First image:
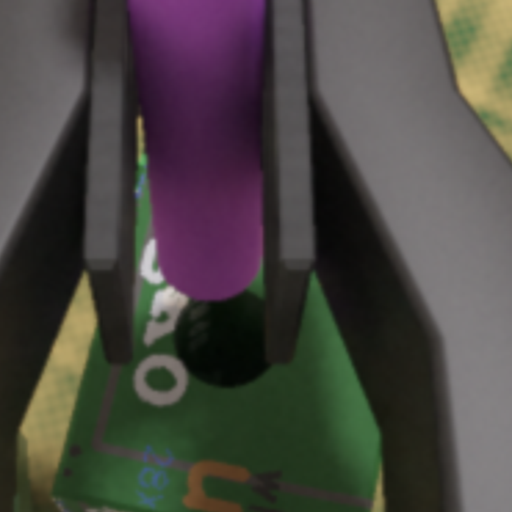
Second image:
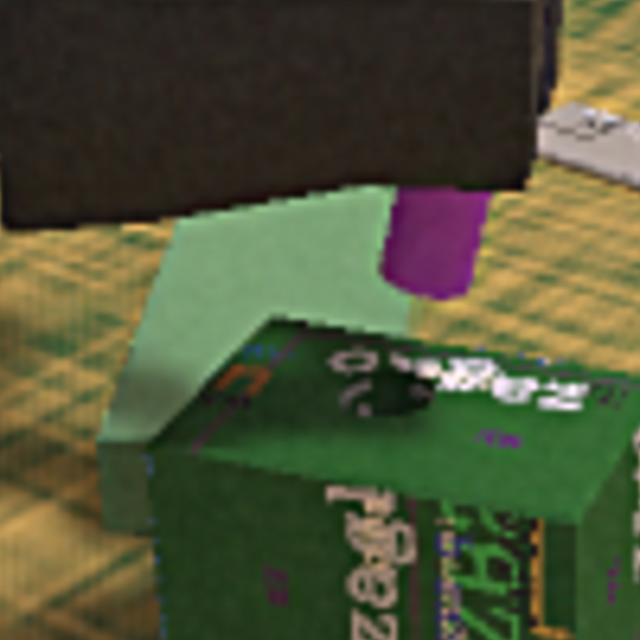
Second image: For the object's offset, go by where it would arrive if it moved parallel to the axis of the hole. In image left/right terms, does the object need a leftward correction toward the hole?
Yes

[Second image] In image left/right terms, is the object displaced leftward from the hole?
No

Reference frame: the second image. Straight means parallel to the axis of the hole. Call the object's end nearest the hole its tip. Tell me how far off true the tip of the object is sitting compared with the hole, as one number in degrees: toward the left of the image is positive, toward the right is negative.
13°

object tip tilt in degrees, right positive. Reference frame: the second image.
-13

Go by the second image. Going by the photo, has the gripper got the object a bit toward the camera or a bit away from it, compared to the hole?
A bit away from the camera, 1.1 mm.

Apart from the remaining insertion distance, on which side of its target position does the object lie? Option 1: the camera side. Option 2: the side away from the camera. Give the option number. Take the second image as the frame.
2

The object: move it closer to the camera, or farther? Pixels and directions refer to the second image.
Closer
